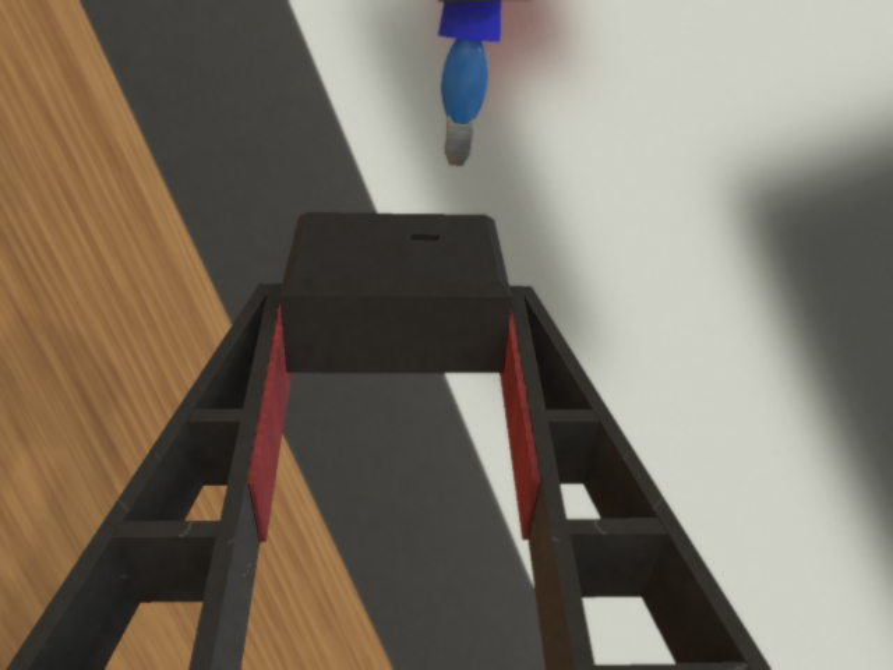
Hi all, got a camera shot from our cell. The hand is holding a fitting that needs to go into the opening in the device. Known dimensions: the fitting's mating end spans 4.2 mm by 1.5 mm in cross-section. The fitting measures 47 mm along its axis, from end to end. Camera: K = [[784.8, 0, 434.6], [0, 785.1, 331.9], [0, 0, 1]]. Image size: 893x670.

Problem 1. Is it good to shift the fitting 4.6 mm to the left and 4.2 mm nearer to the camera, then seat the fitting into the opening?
No. Swing the fitting's back end 3° to the left and 9° nearer to the camera, pivoting on its tip. Then make that move, and slide it straight in.

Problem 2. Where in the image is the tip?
(455, 165)

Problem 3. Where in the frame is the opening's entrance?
(424, 237)

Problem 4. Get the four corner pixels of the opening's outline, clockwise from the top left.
(410, 233), (438, 234), (439, 240), (410, 239)

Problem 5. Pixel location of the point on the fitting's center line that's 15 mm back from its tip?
(466, 66)

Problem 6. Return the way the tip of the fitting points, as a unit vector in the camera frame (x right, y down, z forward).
[-0.09, 0.90, 0.42]

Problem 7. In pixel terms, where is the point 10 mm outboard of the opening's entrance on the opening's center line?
(426, 179)

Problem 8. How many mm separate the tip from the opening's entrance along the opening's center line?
10.9 mm

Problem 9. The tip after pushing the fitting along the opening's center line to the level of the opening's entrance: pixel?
(452, 226)

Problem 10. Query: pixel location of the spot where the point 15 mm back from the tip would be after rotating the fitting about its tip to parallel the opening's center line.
(460, 69)
